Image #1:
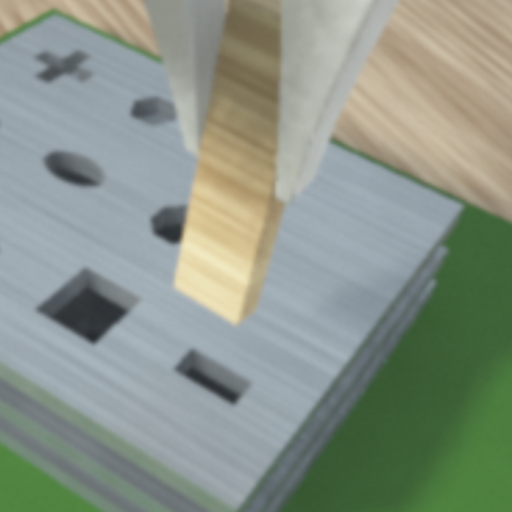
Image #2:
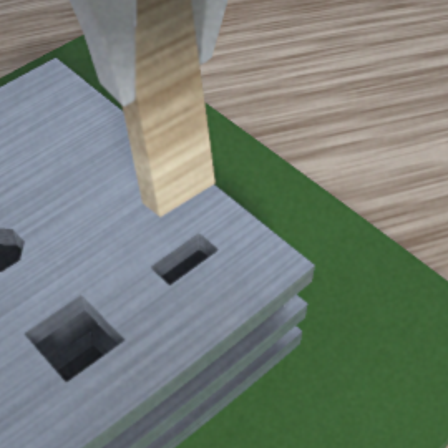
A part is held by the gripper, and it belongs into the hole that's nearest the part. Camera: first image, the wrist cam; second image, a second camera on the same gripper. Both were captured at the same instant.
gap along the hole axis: 23.1 mm
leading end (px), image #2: (179, 194)
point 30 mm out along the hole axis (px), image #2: (181, 169)
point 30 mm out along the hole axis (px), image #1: (221, 277)
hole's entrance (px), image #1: (212, 376)
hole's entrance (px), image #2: (184, 258)
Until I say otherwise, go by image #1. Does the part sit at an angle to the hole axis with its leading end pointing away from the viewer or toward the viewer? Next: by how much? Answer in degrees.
toward, 8°
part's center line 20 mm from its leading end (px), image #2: (165, 116)
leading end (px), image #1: (214, 300)
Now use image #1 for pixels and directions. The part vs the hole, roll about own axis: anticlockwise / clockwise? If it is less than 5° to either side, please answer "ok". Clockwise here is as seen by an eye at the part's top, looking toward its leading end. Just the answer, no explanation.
ok
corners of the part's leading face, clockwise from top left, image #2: (144, 204), (196, 173), (213, 185), (160, 217)
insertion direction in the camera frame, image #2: [0.01, 0.69, 0.72]
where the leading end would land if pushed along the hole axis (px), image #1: (208, 374)
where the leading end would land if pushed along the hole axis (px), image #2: (182, 261)
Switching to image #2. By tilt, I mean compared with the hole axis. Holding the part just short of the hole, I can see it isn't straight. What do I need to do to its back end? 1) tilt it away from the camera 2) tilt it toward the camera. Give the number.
2
